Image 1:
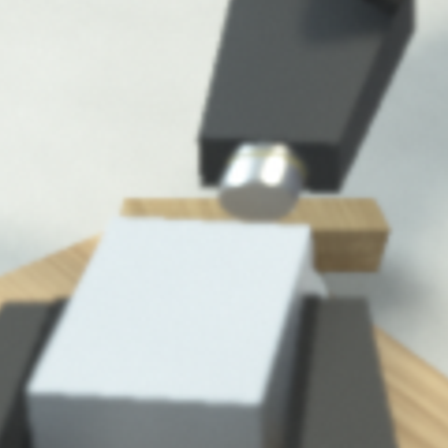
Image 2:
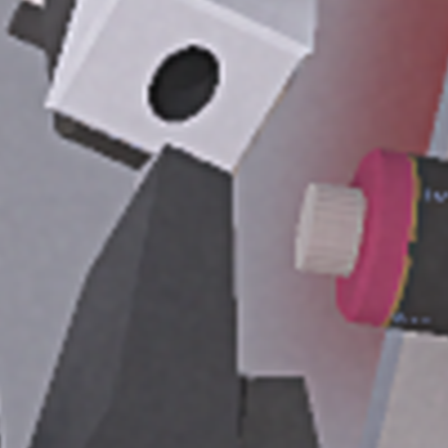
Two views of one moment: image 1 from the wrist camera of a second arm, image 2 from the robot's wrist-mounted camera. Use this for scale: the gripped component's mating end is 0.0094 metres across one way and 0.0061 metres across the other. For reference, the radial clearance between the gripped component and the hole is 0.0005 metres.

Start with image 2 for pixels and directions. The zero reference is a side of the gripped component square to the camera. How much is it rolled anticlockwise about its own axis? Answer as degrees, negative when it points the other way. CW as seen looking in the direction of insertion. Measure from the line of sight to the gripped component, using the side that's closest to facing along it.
-18
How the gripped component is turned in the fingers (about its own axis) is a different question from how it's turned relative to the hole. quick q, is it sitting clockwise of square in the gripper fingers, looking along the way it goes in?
yes
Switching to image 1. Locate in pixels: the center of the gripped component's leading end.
(256, 201)
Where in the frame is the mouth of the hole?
(218, 311)
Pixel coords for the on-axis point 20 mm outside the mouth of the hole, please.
(257, 199)
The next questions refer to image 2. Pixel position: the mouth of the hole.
(184, 84)
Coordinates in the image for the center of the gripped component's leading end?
(166, 183)
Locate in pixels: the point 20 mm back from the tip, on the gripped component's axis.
(144, 306)
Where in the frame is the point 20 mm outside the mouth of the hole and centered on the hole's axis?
(166, 186)
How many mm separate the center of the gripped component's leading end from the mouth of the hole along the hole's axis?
20 mm
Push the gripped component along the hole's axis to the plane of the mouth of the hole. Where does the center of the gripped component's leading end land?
(183, 84)
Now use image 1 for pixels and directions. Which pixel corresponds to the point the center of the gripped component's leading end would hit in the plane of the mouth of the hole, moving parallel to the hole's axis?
(218, 311)
